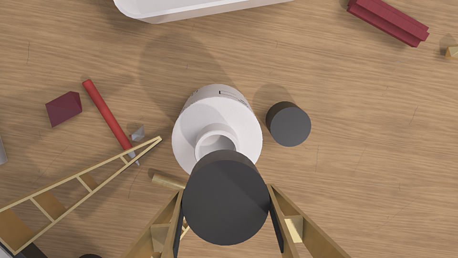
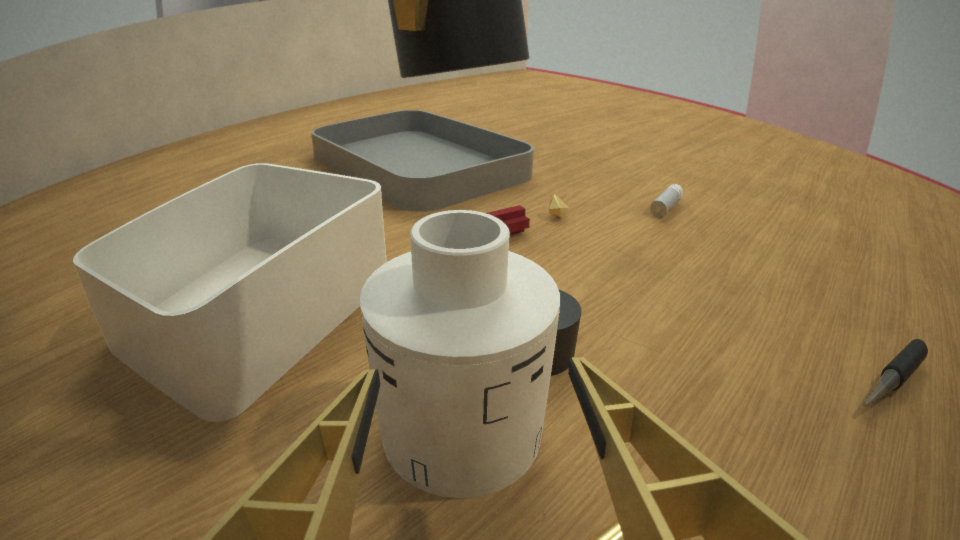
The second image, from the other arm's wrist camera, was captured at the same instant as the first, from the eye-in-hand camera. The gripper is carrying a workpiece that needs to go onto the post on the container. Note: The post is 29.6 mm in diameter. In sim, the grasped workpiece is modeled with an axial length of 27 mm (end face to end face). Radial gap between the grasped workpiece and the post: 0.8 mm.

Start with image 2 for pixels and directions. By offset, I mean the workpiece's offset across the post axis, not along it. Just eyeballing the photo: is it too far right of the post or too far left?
It's too far right.
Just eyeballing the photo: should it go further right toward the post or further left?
It should go further left.
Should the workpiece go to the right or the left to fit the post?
It should go to the left.
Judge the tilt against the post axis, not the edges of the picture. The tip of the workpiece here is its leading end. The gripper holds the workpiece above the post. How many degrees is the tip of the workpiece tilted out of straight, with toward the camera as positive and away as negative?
+6°
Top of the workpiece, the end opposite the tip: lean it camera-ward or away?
Camera-ward
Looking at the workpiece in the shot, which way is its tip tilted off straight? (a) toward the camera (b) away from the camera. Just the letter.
a
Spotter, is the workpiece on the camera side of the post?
No
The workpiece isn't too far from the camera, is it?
Yes, it is.
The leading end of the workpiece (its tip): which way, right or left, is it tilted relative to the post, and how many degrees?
Right, 9°
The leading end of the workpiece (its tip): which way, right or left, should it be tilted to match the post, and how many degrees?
Left, 9°
